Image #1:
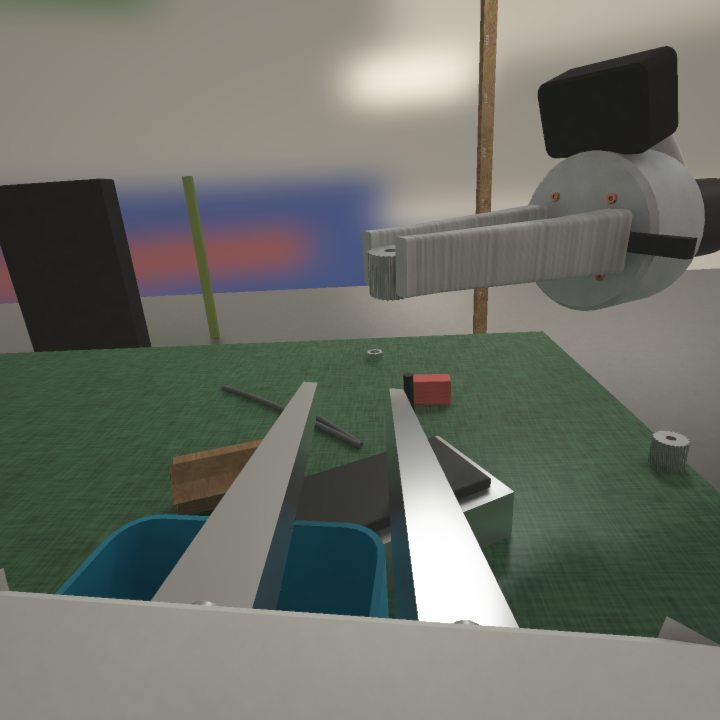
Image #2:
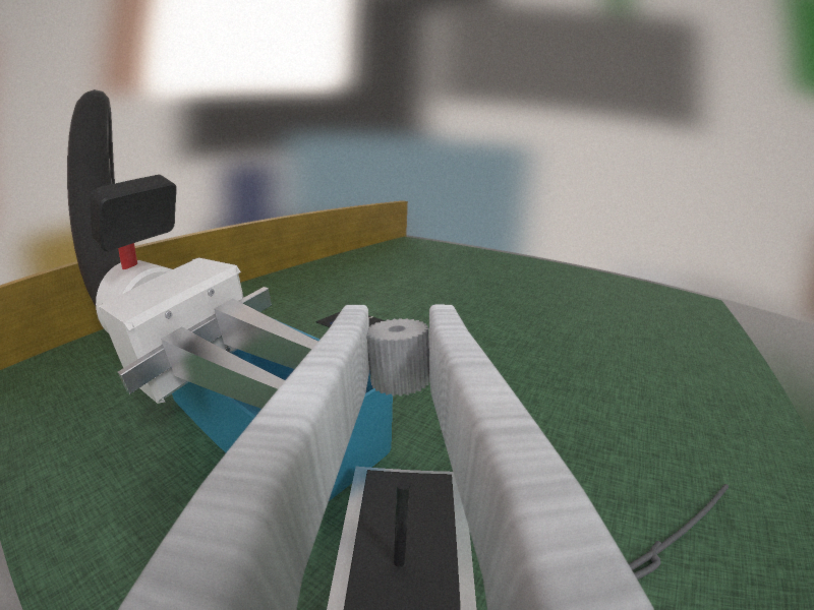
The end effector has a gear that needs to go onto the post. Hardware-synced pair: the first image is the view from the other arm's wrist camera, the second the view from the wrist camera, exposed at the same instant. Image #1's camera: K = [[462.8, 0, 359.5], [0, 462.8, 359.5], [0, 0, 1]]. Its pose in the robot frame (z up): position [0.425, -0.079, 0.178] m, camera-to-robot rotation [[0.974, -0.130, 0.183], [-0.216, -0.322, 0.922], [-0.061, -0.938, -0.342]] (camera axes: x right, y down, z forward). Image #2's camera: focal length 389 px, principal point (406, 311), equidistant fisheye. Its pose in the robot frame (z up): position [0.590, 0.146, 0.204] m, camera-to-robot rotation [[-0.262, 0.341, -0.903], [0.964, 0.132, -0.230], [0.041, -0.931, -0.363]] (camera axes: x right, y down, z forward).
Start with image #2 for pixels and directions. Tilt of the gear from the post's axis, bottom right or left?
right

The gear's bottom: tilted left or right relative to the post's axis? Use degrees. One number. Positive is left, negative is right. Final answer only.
-6

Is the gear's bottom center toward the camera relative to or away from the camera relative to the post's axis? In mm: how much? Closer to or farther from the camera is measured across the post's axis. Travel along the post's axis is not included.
away, 9 mm

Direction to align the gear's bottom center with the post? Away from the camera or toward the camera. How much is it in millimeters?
toward, 9 mm

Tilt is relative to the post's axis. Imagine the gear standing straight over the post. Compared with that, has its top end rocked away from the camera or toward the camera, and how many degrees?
Away from the camera, 3 degrees.

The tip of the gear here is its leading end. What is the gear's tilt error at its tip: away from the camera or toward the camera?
The tip is off by 3° toward the camera.
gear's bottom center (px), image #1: (392, 292)
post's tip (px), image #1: (408, 374)
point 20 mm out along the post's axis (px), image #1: (407, 335)
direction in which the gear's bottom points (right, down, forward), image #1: [0.06, 0.89, 0.45]
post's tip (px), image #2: (403, 485)
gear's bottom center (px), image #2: (400, 380)
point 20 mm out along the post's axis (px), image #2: (405, 446)
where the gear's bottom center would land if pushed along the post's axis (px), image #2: (397, 469)
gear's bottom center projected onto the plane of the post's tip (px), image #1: (395, 380)

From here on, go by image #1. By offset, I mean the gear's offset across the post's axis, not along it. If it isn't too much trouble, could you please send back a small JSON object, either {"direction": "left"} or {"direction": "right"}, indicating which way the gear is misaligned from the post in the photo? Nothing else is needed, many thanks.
{"direction": "left"}
